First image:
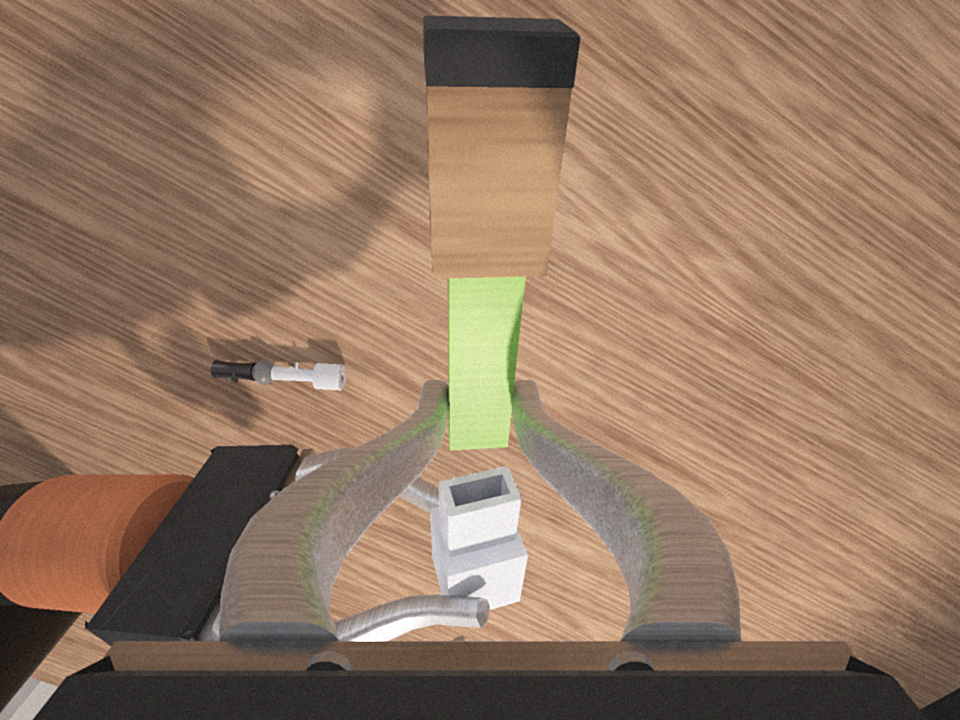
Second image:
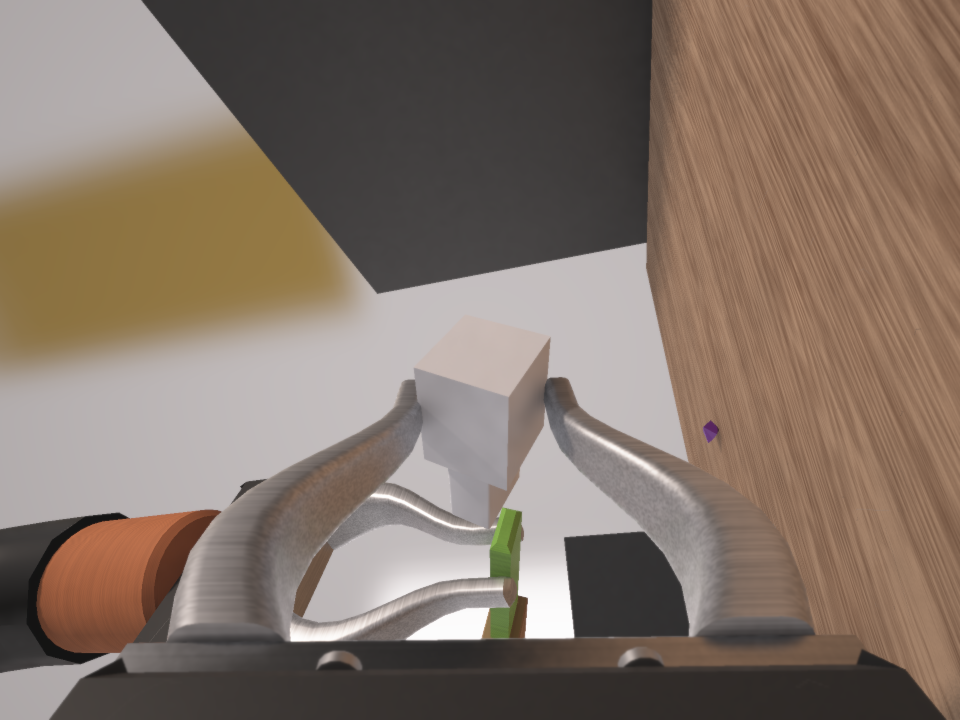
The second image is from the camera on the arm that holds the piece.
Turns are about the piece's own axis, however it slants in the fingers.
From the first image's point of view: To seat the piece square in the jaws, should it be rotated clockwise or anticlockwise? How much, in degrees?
clockwise, 27°
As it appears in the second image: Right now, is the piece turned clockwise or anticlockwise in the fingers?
clockwise
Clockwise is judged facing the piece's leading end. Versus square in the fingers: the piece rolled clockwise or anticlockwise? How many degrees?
anticlockwise, 27°
